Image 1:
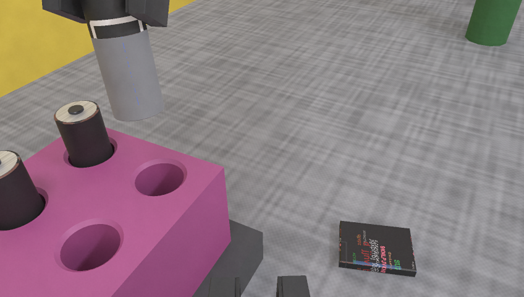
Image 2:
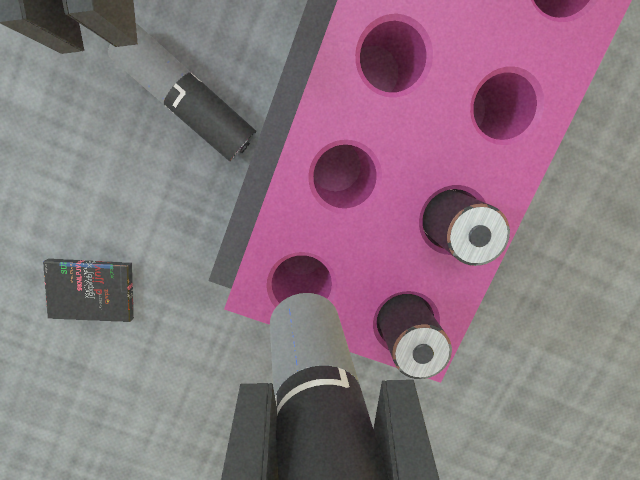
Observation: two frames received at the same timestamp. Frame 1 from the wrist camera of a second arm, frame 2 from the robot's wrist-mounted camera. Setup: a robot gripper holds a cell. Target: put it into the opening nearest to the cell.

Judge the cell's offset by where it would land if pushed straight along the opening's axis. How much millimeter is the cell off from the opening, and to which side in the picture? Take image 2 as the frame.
0.7 mm to the right

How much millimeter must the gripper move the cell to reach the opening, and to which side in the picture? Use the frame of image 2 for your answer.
0.7 mm to the left

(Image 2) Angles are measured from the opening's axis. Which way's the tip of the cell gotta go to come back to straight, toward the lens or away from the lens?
Away

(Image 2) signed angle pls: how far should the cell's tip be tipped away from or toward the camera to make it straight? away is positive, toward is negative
+10.1°

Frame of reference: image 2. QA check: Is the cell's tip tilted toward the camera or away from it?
The tip is tilted 10.1° toward the camera.

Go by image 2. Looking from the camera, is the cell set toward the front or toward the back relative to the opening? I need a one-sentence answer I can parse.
It is set toward the front.

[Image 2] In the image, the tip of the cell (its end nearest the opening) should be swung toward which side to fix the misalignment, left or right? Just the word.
right

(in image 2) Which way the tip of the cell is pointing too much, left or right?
It points too much to the left.
